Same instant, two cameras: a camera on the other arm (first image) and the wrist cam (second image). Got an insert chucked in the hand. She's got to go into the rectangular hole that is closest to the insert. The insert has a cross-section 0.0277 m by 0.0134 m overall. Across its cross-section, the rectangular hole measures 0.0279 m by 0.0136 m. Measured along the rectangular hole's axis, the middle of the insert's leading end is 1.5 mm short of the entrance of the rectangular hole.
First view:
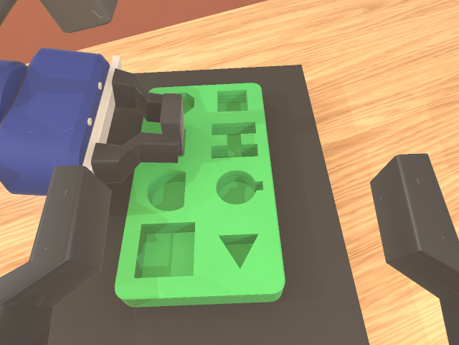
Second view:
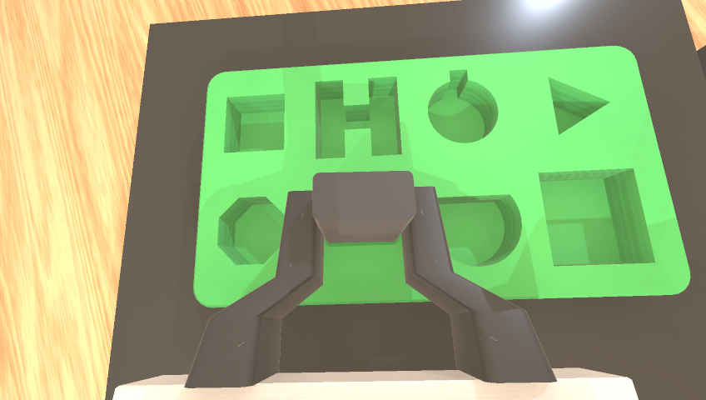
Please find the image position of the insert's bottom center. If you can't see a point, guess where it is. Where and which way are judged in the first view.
[175, 140]

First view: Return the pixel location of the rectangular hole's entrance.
[175, 142]

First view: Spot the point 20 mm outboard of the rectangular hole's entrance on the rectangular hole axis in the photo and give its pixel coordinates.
[170, 124]

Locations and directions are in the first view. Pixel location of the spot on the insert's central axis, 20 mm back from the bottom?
[173, 124]

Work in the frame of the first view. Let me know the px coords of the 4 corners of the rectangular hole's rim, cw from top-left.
[168, 129], [184, 128], [183, 155], [165, 156]

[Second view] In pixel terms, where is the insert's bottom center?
[361, 225]

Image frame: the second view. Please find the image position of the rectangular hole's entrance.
[361, 225]

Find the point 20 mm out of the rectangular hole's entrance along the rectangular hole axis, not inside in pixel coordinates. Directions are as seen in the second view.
[359, 218]

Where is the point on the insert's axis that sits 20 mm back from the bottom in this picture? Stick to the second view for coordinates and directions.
[362, 211]

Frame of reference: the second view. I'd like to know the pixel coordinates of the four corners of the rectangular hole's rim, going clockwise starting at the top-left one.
[325, 209], [395, 206], [398, 241], [326, 244]

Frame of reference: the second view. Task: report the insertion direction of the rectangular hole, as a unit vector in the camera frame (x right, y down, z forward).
[0.06, 0.20, 0.98]

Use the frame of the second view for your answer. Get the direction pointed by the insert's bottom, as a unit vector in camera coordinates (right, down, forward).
[0.01, 0.30, 0.95]

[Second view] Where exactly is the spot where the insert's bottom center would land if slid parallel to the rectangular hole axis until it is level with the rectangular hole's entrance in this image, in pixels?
[361, 225]

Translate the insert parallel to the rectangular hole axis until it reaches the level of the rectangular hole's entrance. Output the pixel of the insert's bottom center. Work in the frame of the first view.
[175, 142]

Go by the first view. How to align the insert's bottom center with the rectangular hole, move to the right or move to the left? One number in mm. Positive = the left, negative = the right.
0

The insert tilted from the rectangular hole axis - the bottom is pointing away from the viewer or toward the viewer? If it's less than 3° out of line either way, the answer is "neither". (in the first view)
away

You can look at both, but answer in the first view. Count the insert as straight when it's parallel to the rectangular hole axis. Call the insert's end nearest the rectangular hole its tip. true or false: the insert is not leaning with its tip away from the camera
false

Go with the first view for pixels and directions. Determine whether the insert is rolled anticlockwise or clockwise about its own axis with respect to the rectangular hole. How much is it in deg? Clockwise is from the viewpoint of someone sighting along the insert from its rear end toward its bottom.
0°
